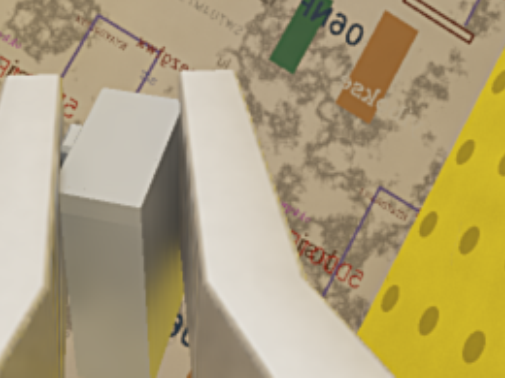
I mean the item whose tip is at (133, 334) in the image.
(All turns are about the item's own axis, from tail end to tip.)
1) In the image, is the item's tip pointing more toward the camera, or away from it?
Away
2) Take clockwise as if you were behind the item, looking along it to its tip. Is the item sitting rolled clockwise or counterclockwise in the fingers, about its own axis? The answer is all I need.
Clockwise
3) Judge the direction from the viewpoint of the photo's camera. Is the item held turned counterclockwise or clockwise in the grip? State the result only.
Clockwise
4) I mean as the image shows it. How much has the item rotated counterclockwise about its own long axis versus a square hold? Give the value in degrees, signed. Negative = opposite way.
-19
